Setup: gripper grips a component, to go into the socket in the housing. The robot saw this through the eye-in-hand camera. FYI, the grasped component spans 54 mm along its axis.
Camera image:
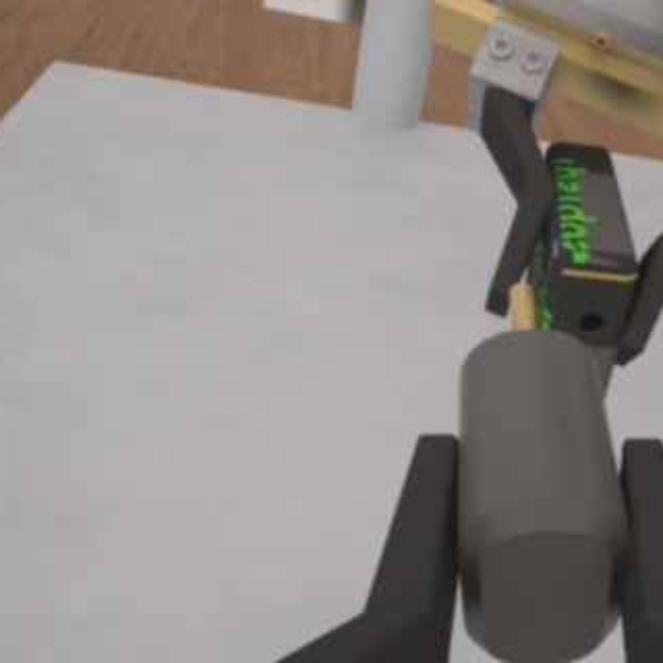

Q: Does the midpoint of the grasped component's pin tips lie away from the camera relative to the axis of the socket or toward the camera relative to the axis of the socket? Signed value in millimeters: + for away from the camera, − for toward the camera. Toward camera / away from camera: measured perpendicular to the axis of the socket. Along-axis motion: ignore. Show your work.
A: Tip at (521, 333), socket at (584, 357)
Gap along the axis ≈ 25.8 mm
Pushed straight in, it lands at (520, 260)
Its miss has a component of 101.9 px toward the camera
Scale that way ≈ 3.77 px/mm
Offset = 101.9 / 3.77 = 27.0 mm
So: -27.0

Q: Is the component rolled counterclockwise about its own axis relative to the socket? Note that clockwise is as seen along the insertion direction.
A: Yes

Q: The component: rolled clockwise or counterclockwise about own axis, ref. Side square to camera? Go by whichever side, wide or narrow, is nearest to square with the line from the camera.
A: Clockwise

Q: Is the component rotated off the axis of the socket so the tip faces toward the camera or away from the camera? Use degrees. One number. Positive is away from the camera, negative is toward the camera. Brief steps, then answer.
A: If it were straight, the component would be seen about 36° from end-on
It's seen about 40° from end-on
Its back end leans 40 - 36 = 4° away from the camera, so its tip points toward the camera
So: -4

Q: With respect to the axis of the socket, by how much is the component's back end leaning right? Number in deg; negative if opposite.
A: 2

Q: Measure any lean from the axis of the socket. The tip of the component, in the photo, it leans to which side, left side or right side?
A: left

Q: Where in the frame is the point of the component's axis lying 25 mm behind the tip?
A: (530, 435)

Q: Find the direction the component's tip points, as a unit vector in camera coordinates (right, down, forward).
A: [-0.05, -0.63, 0.77]

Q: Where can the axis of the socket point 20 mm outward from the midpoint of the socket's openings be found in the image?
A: (591, 417)

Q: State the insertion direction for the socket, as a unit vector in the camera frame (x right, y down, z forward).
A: [-0.01, -0.58, 0.81]

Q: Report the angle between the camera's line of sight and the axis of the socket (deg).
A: 38°

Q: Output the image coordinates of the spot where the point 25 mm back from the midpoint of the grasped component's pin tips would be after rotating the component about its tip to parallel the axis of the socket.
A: (523, 428)

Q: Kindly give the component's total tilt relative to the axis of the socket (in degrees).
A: 4°

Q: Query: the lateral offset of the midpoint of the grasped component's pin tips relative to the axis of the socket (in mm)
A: 29.6 mm
